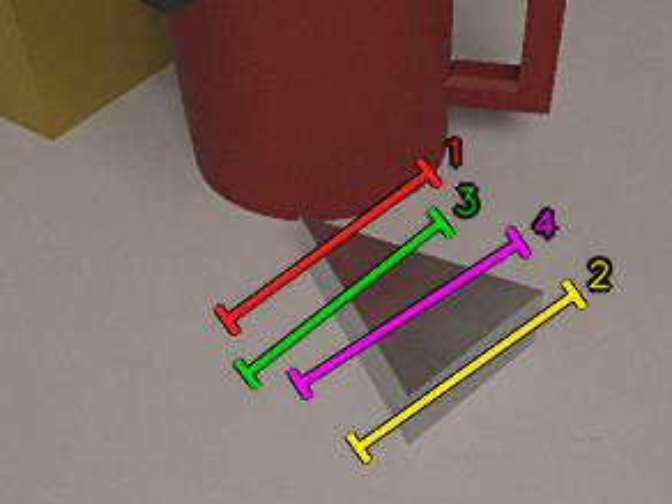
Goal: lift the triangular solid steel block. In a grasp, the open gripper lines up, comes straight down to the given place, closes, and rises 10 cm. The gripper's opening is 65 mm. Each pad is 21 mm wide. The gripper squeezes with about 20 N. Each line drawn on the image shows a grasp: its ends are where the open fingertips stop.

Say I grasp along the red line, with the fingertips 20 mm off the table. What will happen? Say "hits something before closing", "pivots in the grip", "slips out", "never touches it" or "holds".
never touches it
